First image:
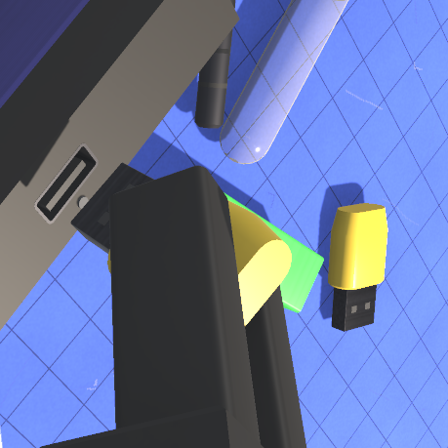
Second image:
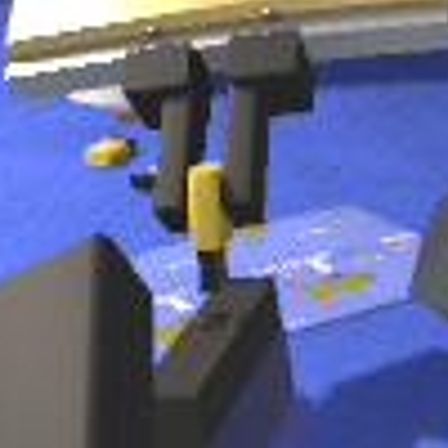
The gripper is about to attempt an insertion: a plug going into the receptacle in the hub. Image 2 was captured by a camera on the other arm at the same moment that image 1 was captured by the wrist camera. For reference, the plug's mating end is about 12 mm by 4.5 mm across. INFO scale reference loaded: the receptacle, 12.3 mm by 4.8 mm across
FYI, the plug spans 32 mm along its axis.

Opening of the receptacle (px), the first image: (66, 183)
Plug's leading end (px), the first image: (103, 200)
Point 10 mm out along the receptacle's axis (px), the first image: (109, 202)
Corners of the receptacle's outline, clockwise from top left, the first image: (82, 145), (96, 162), (50, 222), (35, 205)
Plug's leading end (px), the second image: (214, 287)
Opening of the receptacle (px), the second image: (216, 321)
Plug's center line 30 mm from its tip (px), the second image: (207, 176)
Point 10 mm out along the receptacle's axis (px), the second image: (209, 287)
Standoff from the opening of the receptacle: 10 mm
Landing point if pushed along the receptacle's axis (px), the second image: (220, 320)
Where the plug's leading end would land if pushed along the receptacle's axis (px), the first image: (61, 181)
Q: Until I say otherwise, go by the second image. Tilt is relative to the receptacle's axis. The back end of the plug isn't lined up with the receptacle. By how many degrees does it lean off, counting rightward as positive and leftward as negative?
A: +7°
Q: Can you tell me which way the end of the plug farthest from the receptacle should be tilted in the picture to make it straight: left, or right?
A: Left
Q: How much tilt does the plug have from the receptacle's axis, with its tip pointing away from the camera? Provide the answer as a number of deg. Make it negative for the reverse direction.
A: -5
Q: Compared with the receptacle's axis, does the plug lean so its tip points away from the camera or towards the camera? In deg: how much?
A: Towards, 5°
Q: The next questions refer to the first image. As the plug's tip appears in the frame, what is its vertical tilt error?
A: Tip tilted up
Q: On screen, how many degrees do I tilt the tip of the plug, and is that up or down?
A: 5°, down
